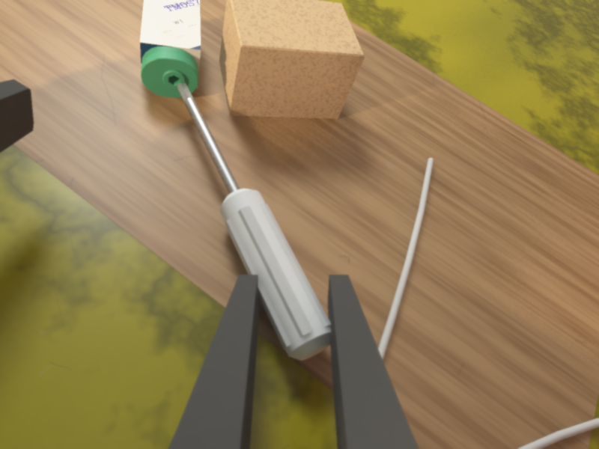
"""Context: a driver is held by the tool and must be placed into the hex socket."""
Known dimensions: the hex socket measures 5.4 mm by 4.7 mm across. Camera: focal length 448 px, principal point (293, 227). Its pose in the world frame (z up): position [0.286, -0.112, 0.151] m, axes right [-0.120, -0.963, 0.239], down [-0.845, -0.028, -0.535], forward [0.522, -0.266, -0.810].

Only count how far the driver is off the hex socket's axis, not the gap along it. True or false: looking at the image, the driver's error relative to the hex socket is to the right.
True
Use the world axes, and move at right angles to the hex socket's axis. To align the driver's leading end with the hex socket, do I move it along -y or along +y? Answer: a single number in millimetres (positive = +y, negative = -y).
3.2
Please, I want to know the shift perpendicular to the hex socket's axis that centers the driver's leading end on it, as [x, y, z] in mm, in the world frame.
[0.0, 3.2, 0.0]
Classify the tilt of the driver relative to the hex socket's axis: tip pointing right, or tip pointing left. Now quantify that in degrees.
20° left
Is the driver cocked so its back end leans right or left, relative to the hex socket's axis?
Right
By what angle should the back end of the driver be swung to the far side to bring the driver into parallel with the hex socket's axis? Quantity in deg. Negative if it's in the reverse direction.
-1
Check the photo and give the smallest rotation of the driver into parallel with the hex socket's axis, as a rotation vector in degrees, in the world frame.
[0, 1, -20]
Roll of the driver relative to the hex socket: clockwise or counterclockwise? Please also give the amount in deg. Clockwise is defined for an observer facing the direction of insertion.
Hard to tell from this view: somewhere between 5° counterclockwise and 34° counterclockwise. A closer look or another angle would help.
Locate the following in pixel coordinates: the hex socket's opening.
(174, 80)
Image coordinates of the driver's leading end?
(181, 86)
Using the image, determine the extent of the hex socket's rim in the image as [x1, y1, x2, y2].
[168, 75, 179, 85]
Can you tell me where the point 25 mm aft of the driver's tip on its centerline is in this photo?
(201, 126)
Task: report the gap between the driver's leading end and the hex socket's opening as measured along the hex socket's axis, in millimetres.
3.0
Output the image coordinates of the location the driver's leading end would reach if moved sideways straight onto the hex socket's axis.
(173, 85)
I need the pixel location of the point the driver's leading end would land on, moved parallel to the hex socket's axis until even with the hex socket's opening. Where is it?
(181, 81)
